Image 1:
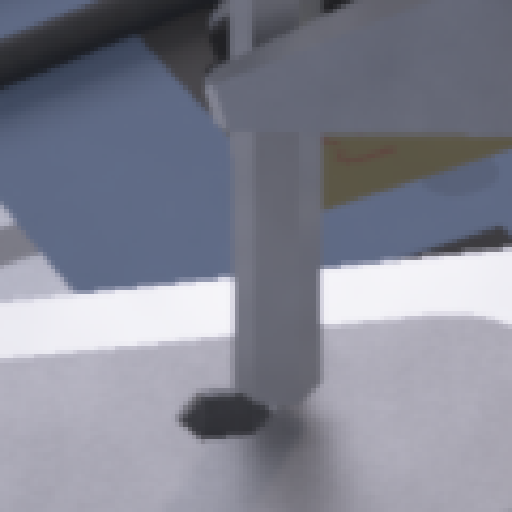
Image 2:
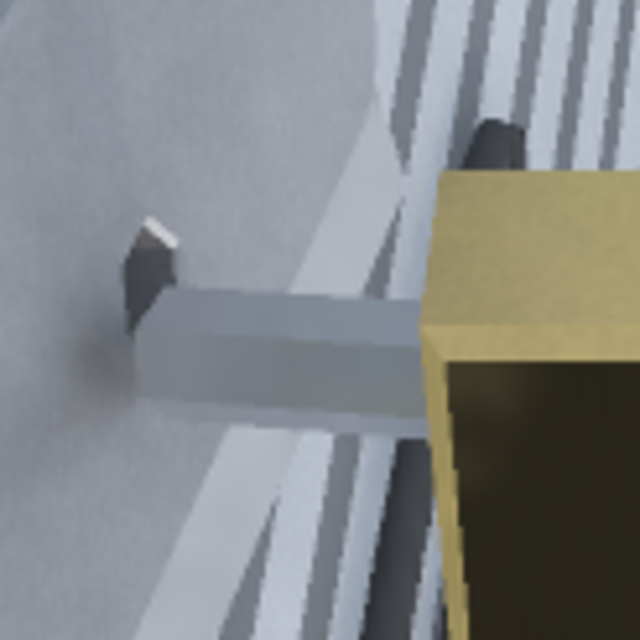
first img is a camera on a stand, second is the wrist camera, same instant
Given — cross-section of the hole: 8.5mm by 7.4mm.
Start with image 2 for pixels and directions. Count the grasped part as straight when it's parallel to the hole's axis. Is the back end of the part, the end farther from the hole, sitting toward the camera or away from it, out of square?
Toward the camera
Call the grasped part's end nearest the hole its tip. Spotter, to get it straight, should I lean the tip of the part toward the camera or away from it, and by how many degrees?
Toward the camera, 4°
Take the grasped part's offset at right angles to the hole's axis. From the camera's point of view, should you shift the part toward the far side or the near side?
The far side
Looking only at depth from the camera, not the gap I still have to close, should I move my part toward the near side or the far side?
Toward the far side.
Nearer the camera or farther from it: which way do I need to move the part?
Farther from it.
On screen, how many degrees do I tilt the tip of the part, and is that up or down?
4°, down
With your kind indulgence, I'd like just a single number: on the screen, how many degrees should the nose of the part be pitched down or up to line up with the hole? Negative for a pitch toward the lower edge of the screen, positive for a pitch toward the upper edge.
-4°
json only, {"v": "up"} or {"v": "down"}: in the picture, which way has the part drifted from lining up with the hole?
{"v": "down"}
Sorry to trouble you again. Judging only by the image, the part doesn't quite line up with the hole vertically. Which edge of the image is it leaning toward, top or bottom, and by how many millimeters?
Bottom, 3.5 mm
